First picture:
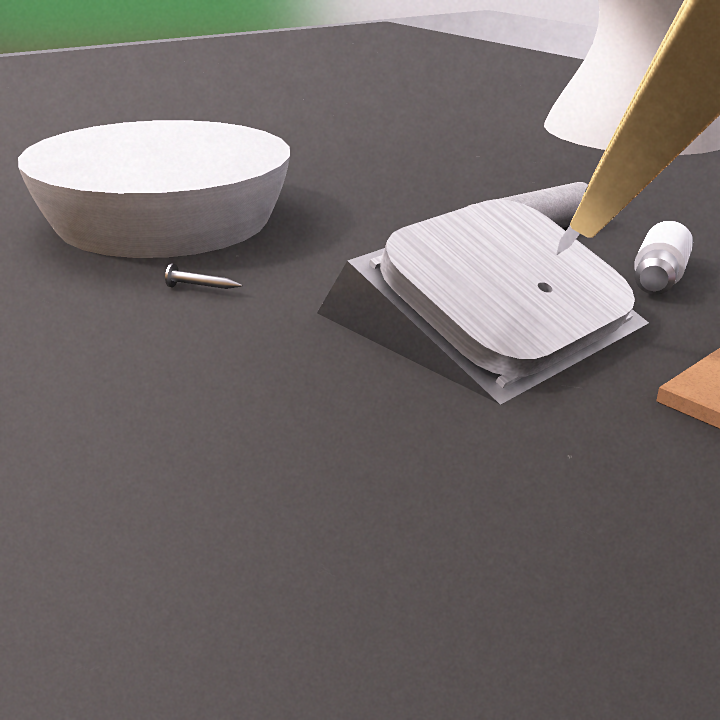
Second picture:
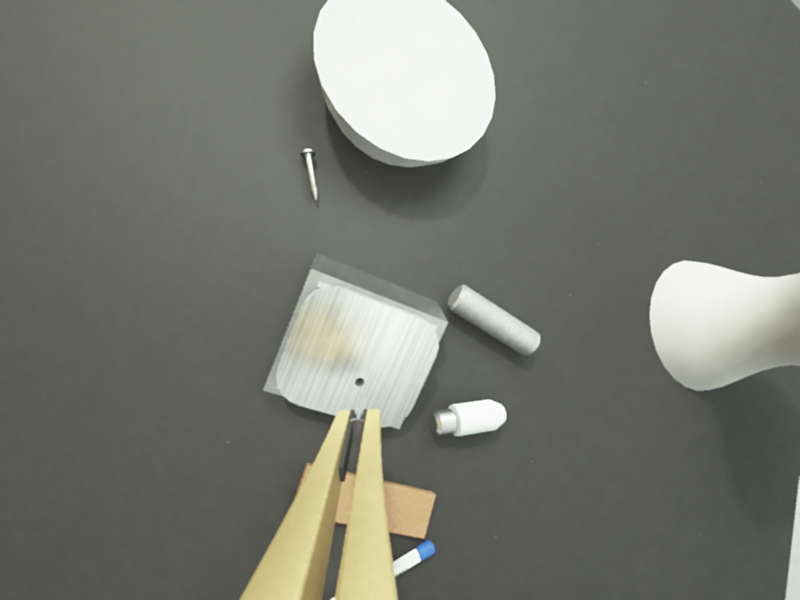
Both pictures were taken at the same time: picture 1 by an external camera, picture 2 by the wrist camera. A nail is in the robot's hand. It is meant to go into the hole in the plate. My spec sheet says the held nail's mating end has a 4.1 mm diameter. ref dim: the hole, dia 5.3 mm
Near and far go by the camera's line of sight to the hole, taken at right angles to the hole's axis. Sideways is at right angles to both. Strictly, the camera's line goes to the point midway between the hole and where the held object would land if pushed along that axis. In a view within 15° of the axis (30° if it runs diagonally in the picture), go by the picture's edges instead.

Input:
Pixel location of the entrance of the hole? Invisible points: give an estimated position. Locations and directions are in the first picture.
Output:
(545,287)
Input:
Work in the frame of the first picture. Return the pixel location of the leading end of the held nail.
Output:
(557,254)
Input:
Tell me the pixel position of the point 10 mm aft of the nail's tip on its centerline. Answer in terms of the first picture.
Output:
(570,235)
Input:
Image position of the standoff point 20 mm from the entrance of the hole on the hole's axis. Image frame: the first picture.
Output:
(569,240)
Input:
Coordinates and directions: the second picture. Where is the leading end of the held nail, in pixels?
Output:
(363,390)
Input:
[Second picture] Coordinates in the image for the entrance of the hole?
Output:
(359,382)
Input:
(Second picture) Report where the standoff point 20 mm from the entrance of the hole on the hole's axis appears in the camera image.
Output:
(363,399)
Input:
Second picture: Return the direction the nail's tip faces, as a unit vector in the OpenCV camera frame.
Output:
[0.00, -0.33, 0.94]
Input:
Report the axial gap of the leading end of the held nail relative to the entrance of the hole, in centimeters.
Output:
1.30
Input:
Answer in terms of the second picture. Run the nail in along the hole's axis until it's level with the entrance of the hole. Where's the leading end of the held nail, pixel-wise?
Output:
(361,379)
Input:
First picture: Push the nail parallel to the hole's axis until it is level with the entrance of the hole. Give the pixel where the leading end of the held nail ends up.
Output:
(541,284)
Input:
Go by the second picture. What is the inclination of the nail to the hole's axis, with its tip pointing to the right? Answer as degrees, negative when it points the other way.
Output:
+13
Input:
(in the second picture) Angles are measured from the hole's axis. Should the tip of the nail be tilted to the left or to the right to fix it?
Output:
The tip should be tilted to the left.
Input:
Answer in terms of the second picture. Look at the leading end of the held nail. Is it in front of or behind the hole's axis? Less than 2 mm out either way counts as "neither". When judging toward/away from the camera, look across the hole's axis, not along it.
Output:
neither
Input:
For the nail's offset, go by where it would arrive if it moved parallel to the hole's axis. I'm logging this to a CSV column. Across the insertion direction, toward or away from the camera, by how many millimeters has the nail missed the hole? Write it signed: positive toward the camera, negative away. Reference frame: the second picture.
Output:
1.4
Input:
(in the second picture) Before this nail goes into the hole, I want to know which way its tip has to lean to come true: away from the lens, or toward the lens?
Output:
Away from the lens
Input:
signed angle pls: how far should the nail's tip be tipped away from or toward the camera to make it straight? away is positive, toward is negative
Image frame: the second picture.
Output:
+4°
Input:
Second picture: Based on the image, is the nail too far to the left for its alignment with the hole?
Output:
No
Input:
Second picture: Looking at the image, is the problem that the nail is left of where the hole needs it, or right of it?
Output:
It's right of it.
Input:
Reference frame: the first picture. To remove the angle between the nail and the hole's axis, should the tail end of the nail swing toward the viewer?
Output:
No
